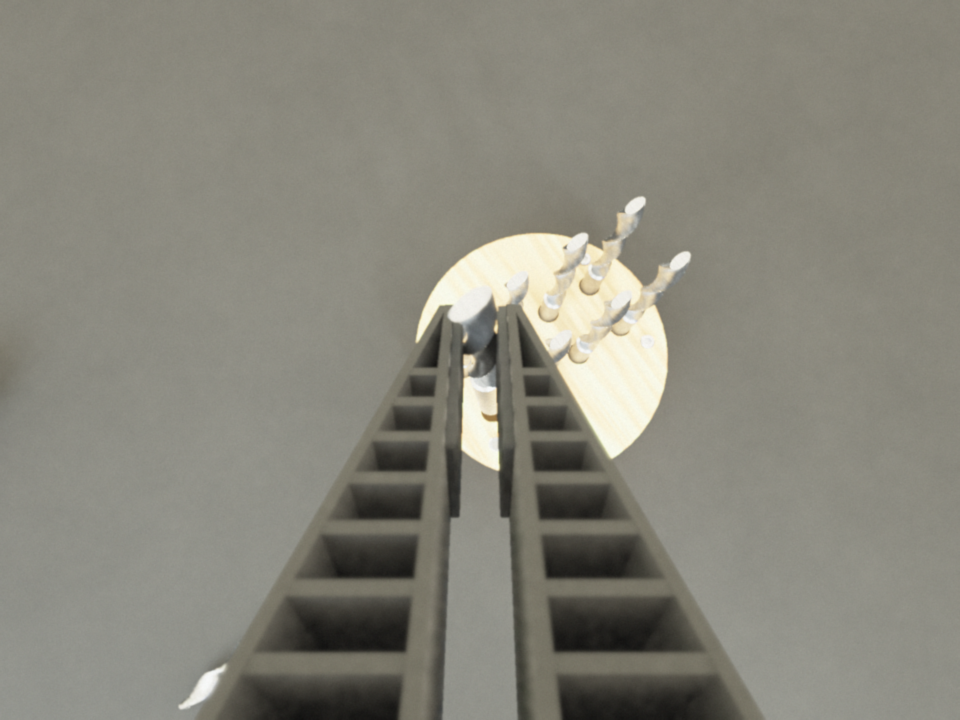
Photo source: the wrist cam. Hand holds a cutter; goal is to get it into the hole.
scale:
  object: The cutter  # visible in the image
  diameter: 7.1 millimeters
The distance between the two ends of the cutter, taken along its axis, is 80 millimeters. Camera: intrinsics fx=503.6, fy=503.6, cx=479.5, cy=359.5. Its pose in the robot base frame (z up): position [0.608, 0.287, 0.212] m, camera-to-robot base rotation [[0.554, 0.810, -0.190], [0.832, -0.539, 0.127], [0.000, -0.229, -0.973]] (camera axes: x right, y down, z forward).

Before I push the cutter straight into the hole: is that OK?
No. Swing the cutter's top 3° right, pivoting on its leading end. Move the cutter 1.4 mm right and 2.9 mm up in the image. Then push it straight in.
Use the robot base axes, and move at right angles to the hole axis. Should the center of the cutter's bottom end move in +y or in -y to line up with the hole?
+y
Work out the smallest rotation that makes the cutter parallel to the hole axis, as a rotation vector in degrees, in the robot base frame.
[-2, 3, 0]
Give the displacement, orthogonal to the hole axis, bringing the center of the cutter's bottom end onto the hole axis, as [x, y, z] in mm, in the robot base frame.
[-1.7, 2.8, 0.0]
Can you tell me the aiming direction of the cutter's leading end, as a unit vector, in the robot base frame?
[0.05, 0.03, -1.00]
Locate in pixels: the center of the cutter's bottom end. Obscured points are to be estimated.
[490, 403]
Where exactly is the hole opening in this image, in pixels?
[492, 411]
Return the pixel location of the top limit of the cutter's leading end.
[490, 393]
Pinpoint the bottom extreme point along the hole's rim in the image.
[492, 422]
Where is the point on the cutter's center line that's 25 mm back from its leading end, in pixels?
[487, 385]
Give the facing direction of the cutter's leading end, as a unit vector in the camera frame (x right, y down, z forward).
[0.05, 0.25, 0.97]
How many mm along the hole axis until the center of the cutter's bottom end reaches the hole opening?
Hard to tell from nearly end-on: about 31 to 51 mm. A look from the side would settle it.
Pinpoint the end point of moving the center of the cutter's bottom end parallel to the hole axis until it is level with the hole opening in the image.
[488, 419]
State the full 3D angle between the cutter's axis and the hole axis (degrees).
3°
